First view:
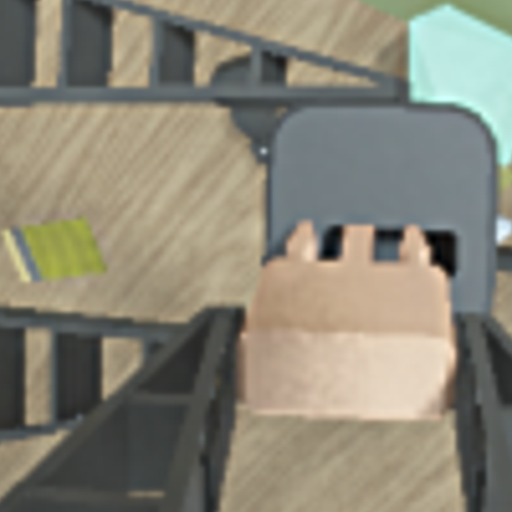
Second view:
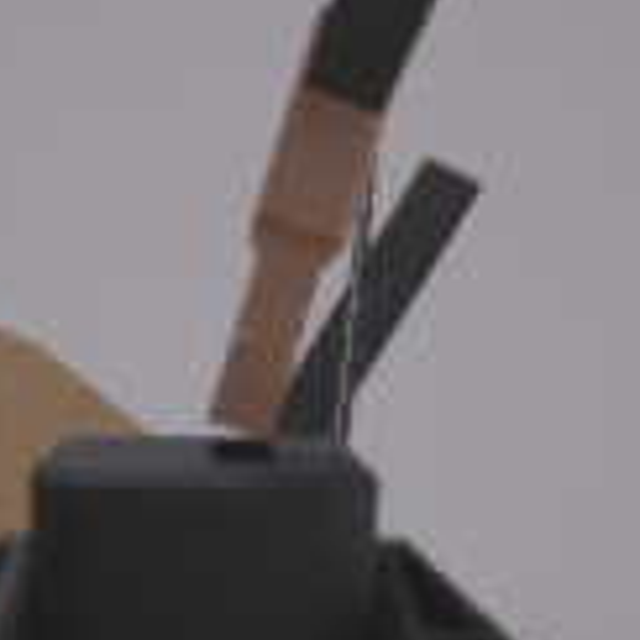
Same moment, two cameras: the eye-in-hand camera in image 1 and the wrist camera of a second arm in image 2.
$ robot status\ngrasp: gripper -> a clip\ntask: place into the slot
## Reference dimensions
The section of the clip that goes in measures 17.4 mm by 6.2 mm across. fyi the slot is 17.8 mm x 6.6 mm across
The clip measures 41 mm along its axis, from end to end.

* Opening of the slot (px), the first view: (390,253)
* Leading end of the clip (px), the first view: (358,246)
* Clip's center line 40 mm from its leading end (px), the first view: (345,374)
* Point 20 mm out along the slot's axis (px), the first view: (375,259)
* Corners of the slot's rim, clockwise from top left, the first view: (324,225), (458,230), (456,280), (322,275)
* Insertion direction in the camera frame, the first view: [0.08, 0.02, 1.00]
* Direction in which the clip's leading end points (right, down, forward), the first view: [0.01, -0.27, 0.96]
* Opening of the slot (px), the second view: (241,449)
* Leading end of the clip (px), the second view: (235,429)
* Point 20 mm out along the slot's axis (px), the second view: (245,251)
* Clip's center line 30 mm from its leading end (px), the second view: (325,142)
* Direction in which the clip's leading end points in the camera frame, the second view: [-0.30, 0.95, 0.01]
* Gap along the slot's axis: 2.4 mm
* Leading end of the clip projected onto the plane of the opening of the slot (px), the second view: (235,454)
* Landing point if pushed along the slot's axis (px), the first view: (361,246)
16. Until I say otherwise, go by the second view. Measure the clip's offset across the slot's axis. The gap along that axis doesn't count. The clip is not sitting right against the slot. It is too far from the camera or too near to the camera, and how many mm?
Too near to the camera, by 3.9 mm.
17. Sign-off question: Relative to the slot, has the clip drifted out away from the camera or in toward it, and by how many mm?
In toward the camera, 3.9 mm
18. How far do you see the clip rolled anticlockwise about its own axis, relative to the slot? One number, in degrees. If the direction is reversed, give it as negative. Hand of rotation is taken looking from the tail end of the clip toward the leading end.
-1
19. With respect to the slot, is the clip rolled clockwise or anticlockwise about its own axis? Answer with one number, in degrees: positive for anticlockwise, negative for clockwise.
-1
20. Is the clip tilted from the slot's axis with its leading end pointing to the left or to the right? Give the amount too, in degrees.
Left, 16 degrees
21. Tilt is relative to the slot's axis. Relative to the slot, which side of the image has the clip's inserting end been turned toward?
Left
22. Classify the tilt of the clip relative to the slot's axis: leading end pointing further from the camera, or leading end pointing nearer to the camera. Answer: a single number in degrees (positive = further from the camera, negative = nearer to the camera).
-5
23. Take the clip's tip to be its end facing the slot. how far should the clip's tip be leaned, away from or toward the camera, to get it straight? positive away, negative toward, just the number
+5°
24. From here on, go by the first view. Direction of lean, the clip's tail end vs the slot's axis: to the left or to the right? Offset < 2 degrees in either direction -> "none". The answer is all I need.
Right
